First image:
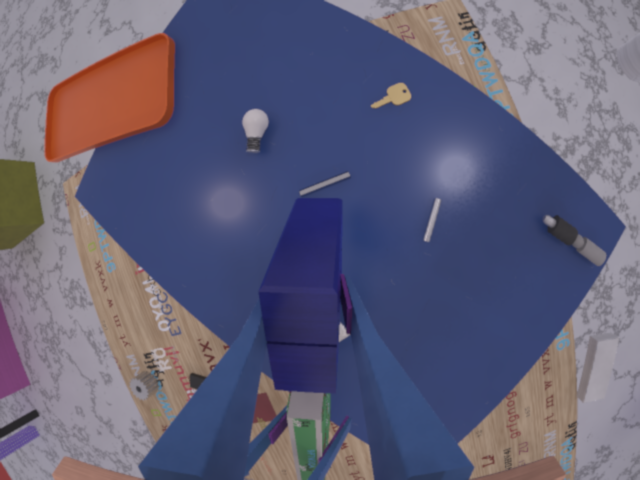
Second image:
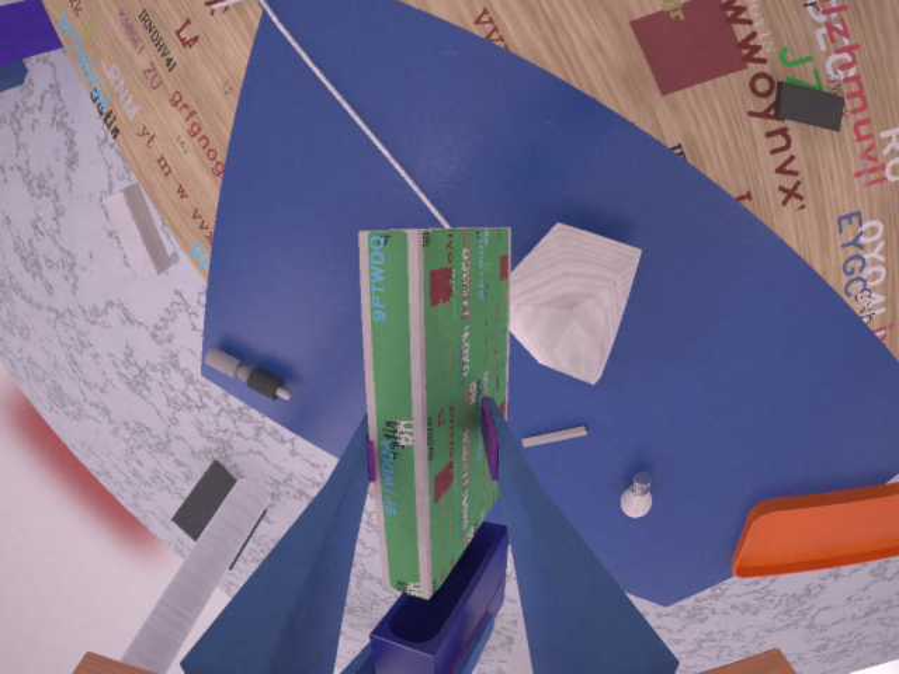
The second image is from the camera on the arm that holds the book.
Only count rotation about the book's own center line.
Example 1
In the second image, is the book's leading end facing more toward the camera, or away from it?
Away
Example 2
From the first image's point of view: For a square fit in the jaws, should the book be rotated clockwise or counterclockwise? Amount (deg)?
Clockwise, 25°
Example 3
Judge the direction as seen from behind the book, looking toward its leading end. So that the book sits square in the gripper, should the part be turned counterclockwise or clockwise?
Counterclockwise
